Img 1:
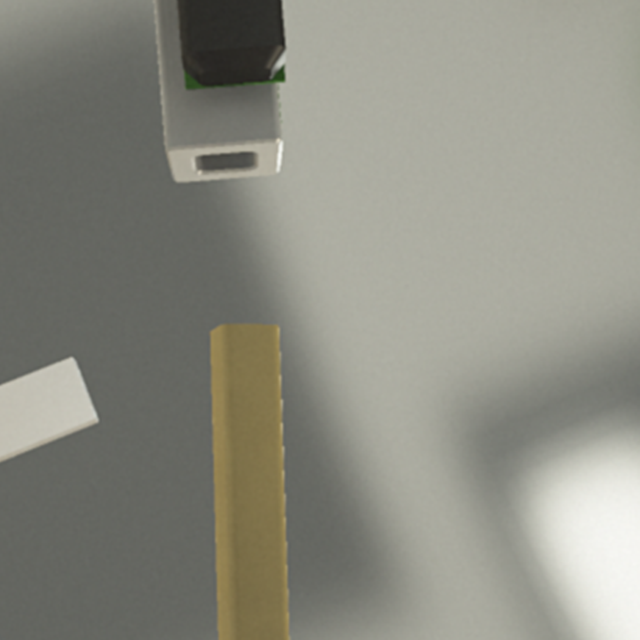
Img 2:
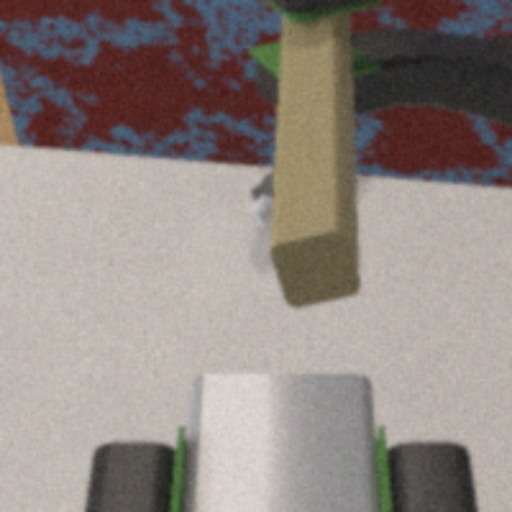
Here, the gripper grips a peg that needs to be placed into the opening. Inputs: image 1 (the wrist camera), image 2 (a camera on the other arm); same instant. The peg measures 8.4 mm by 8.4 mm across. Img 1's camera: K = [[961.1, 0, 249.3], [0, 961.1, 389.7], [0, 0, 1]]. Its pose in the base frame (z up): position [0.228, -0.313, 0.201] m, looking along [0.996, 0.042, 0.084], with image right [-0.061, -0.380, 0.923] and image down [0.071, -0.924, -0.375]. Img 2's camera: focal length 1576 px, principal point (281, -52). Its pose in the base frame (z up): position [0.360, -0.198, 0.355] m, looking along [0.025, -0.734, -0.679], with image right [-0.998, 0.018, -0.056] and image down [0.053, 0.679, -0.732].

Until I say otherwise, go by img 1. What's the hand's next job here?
Swing the peg's tail end 3 degrees right, pivoting on its tip. Twist it 16 degrees counterclockwise, as seen from its tail end. Move the peg 0.8 mm left and 3.6 mm away from the camera. Then slide it straight in.

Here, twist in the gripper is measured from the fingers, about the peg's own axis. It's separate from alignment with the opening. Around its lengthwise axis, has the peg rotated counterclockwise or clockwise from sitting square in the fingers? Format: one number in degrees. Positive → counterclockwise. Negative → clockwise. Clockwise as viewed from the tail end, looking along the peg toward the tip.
-16

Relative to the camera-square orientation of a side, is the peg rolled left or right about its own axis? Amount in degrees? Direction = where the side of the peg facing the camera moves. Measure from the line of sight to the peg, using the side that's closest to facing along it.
right, 16 degrees
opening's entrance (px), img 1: (225, 163)
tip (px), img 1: (244, 328)
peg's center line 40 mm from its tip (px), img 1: (252, 616)
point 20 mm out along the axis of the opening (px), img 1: (236, 298)
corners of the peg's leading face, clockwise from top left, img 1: (208, 333), (222, 323), (281, 324), (263, 333)
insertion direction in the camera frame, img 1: [-0.08, -0.99, 0.07]
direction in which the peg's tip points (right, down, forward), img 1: [-0.03, -1.00, 0.09]
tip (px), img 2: (315, 270)
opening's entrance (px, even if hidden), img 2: (281, 441)
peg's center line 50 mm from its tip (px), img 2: (317, 62)
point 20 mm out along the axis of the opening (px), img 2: (281, 305)
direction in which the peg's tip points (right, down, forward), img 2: [-0.02, 0.38, -0.93]
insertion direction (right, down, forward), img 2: [0.00, 0.42, -0.91]
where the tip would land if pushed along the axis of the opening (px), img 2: (320, 435)
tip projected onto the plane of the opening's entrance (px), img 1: (229, 155)

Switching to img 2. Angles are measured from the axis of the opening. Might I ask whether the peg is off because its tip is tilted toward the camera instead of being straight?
Yes

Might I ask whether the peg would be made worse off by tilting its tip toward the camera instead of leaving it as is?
Yes
